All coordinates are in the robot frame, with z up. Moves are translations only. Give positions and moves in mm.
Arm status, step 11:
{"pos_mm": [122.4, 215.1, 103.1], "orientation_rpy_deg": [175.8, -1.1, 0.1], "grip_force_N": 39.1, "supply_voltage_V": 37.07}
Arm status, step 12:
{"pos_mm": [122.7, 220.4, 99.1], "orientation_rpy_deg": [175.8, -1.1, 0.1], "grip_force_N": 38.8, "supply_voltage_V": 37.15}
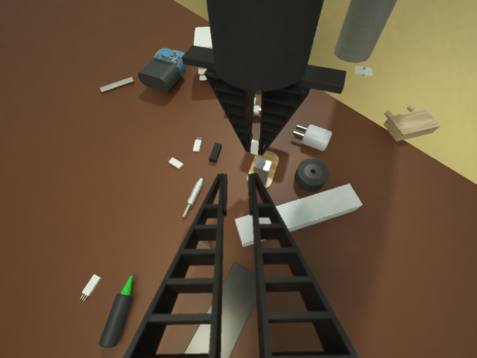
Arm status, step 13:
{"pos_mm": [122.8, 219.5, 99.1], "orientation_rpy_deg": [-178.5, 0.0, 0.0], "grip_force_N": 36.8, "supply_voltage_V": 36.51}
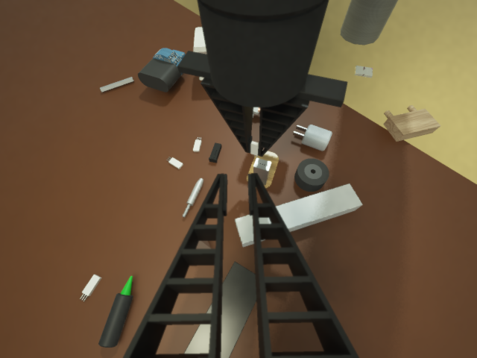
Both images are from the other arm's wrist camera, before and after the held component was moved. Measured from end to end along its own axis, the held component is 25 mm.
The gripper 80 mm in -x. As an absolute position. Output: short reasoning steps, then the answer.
Now at [122.8, 219.5, 99.1]
Move by [-80.0, 0.0, 0.0]
x: 122.8 - 80.0 = 42.8
y: 219.5 + 0.0 = 219.5
z: 99.1 + 0.0 = 99.1
Answer: [42.8, 219.5, 99.1]
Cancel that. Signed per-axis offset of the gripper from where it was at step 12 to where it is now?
[0.1, -0.9, 0.0]
